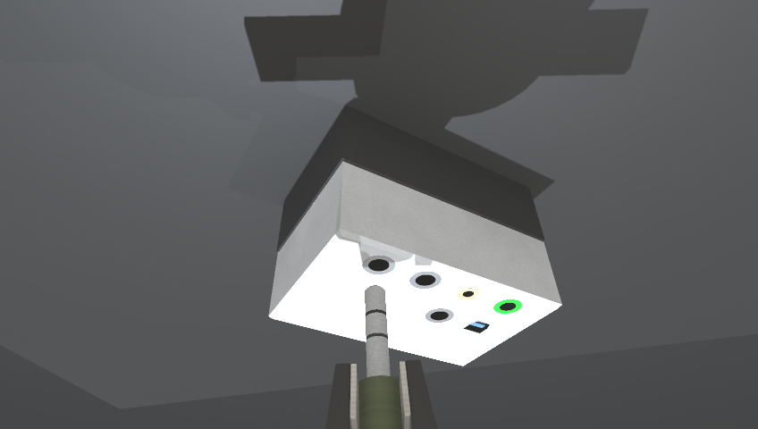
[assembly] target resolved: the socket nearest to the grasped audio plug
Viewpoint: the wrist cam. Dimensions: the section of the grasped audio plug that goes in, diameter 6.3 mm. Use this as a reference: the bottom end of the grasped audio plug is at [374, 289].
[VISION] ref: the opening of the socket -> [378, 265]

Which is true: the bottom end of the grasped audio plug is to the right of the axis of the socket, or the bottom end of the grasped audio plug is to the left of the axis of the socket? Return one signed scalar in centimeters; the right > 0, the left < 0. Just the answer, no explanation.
-0.14
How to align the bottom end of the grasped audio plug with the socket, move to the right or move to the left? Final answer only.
Right
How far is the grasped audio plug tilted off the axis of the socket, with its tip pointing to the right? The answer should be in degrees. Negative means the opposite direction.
-1.6
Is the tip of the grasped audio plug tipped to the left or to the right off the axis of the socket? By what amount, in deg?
Left, 1.6 degrees
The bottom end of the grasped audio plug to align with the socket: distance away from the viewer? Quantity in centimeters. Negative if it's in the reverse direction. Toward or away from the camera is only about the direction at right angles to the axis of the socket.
0.28
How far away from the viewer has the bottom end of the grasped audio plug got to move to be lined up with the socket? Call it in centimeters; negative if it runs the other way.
0.28
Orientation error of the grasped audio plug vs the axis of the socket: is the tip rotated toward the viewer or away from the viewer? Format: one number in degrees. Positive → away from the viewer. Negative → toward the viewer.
0.1
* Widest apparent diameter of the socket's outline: 21 px
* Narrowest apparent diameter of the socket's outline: 12 px
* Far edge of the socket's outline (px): [378, 271]
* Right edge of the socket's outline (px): [389, 265]
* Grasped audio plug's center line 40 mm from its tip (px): [380, 422]
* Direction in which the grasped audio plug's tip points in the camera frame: [-0.04, -0.75, 0.65]
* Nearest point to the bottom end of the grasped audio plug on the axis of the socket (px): [379, 293]
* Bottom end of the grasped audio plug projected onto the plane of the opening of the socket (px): [374, 260]
